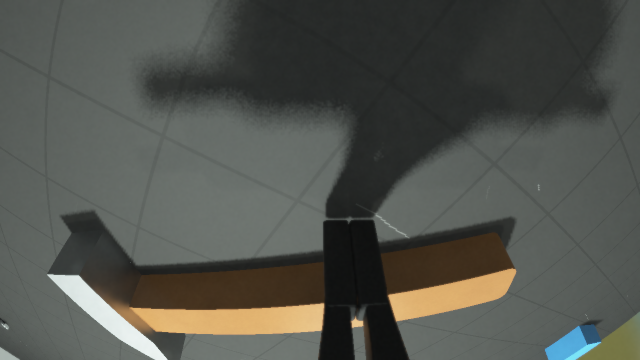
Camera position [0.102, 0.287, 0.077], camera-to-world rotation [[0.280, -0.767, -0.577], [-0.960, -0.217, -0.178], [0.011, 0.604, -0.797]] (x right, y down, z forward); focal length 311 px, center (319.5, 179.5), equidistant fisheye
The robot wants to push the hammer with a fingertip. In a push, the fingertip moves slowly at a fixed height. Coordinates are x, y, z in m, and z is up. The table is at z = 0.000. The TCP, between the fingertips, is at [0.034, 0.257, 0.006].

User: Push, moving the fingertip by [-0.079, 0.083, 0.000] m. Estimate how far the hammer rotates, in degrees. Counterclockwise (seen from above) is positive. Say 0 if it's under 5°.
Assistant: -9
